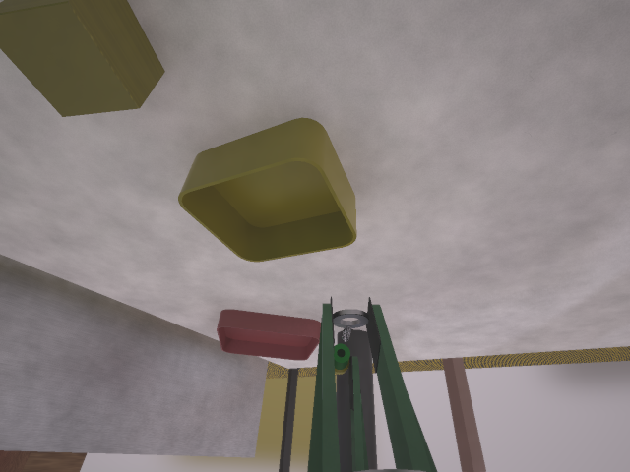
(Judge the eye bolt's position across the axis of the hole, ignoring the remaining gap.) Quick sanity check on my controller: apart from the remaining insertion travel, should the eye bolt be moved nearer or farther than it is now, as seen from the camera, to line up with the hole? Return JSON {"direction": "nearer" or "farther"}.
{"direction": "nearer"}

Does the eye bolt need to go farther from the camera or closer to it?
Closer to the camera, by 3.5 mm.

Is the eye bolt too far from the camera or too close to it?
Too far from the camera, by 3.5 mm.
